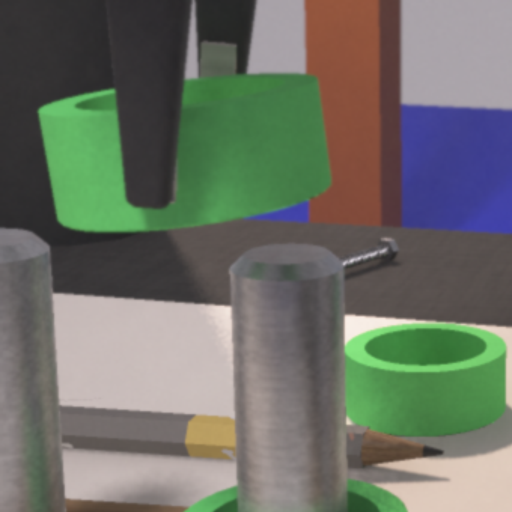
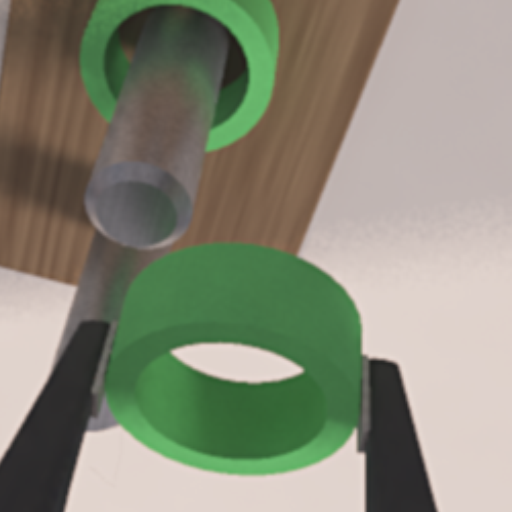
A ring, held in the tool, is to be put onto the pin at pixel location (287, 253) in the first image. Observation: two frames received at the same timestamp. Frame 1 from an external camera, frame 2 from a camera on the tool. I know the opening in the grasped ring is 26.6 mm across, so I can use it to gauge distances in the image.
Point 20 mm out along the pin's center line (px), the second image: [111, 303]
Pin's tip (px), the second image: [136, 214]
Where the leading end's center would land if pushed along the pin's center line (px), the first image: [201, 285]
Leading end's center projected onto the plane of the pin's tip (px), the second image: [249, 273]
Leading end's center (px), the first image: [198, 200]
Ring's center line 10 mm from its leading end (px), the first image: [186, 126]
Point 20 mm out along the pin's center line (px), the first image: [283, 119]

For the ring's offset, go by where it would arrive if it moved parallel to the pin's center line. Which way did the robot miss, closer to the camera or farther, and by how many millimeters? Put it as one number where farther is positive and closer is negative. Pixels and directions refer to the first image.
-16.1 mm

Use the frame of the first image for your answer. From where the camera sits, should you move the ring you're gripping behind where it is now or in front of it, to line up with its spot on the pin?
Behind

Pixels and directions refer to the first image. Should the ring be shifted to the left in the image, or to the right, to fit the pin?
It should be shifted to the right.
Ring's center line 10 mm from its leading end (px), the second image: [234, 380]

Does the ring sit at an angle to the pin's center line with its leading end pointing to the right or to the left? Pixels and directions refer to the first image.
Right
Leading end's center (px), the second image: [242, 325]
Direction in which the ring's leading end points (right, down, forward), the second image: [0.11, -0.73, 0.68]
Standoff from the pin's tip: 11.7 mm

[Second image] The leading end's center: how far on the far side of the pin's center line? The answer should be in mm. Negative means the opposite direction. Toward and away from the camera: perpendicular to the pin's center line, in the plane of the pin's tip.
+6.9

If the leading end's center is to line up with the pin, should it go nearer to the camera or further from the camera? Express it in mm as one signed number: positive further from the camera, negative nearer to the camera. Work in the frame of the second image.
-6.9
